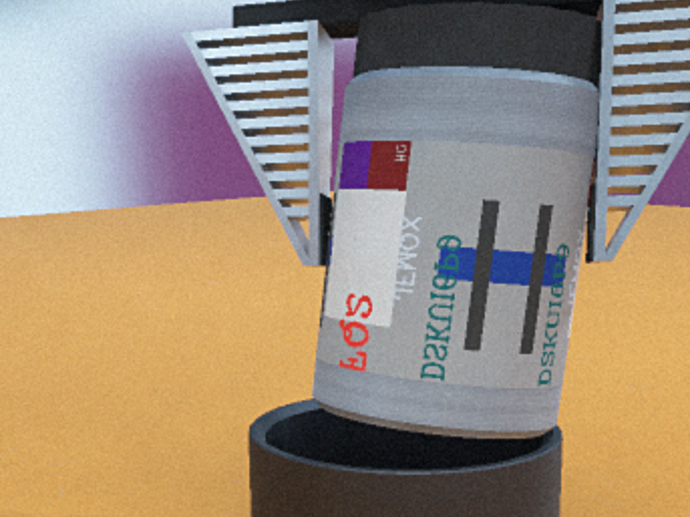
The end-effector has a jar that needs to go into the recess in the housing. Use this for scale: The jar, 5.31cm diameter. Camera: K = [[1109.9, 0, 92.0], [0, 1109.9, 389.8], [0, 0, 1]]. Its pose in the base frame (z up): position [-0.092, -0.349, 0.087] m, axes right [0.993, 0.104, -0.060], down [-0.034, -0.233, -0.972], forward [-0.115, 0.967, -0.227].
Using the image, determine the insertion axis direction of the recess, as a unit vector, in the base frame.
[0.00, 0.00, -1.00]
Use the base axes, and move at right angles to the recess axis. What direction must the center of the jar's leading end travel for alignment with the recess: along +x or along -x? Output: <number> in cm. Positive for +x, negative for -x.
-0.56
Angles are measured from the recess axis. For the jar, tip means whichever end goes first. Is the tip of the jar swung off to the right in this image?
No.
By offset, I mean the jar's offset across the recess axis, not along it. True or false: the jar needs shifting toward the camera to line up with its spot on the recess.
False
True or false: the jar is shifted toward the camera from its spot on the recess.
True
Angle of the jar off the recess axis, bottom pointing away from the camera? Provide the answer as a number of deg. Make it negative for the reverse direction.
-6
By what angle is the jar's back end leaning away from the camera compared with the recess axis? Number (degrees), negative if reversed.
+6
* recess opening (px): [399, 426]
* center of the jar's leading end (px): [429, 415]
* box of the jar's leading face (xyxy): [319, 396, 544, 438]
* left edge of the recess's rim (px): [266, 424]
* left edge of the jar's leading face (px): [320, 402]
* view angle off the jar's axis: 81°
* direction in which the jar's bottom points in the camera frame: [-0.08, 0.98, 0.16]
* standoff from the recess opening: 0.39 cm
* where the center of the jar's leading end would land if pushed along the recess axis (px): [429, 432]
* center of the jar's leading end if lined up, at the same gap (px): [400, 410]
